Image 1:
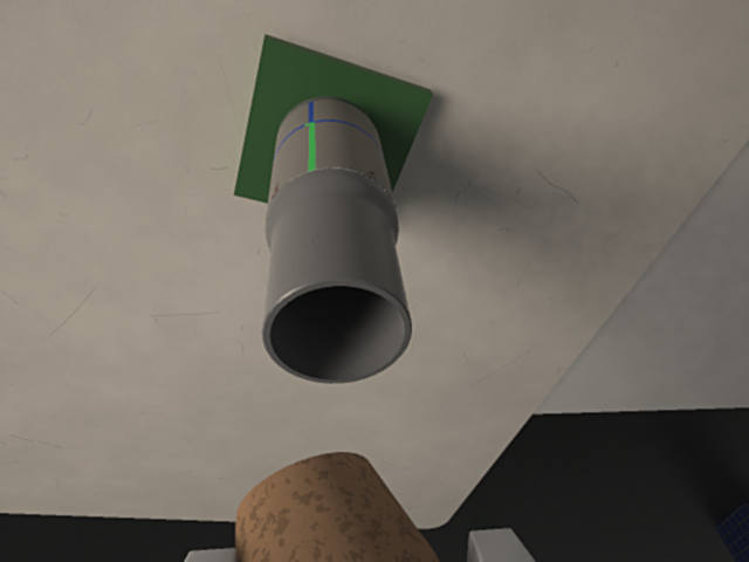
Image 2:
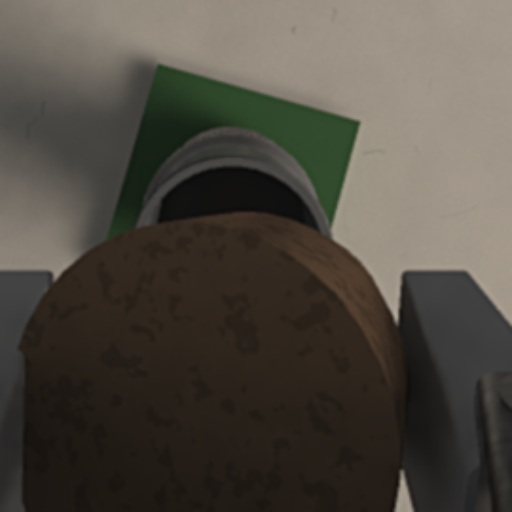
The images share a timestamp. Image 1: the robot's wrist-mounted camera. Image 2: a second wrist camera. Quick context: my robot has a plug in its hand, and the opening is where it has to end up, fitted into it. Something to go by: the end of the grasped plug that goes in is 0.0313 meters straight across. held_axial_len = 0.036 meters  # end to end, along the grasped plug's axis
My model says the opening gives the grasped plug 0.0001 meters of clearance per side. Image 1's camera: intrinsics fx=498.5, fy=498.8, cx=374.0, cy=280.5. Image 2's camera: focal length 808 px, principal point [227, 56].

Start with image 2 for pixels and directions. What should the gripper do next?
Tilt the plug's back end 17 degrees right, pivoting on its leading end. Move the plug 7 mm left and 1 mm up in the image. Then guide it straight in.
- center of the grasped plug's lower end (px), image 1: [307, 495]
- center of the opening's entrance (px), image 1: [338, 337]
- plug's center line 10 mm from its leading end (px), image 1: [325, 552]
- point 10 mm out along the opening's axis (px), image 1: [339, 370]
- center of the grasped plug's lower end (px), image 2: [289, 328]
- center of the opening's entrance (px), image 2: [231, 259]
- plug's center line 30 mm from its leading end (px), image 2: [210, 410]
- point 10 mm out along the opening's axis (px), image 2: [232, 271]
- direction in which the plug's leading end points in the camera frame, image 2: [0.30, 0.08, 0.95]
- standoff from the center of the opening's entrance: 39 mm
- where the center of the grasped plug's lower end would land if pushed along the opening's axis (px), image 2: [272, 266]
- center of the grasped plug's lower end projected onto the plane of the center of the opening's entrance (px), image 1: [308, 334]
